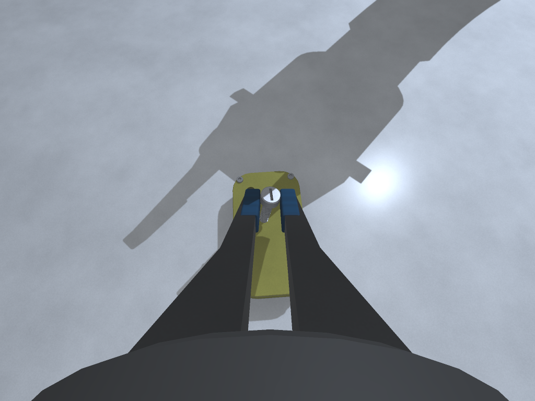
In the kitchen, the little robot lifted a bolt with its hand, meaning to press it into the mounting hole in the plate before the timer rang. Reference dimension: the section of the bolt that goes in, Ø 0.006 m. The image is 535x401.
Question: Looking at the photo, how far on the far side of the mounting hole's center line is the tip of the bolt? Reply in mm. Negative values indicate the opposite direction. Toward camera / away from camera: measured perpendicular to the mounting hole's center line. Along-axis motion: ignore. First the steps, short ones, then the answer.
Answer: Leading end at x=263, y=218, mounting hole at x=250, y=190
Gap along the axis ≈ 6.8 mm
Pushed straight in, it lands at x=264, y=222
Its miss has a component of 33.1 px nearer to the camera
Scale that way ≈ 1.34 px/mm
Offset = 33.1 / 1.34 = 24.7 mm
Answer: -24.7
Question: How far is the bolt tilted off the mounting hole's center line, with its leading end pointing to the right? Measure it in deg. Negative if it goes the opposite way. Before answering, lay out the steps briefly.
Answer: Leading end at x=263, y=218
20 mm back along its center line: x=268, y=203
If it were straight, that would be at x=262, y=207
The difference has a component of 6.3 px to the right
At about 1.73 px/mm, that's 6.3 / 1.73 = 3.6 mm
Its rear end leans asin(3.6 / 20) = 10° that way, so its leading end points to the left
Answer: -10
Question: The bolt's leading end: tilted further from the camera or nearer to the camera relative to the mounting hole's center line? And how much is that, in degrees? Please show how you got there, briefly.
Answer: Leading end at x=263, y=218
20 mm back along its center line: x=268, y=203
If it were straight, that would be at x=262, y=207
The difference has a component of 3.2 px further from the camera
At about 1.59 px/mm, that's 3.2 / 1.59 = 2.0 mm
Its rear end leans asin(2.0 / 20) = 6° that way, so its leading end points nearer to the camera
Answer: 6° nearer
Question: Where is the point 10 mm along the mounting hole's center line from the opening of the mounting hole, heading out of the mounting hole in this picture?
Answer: x=249, y=184
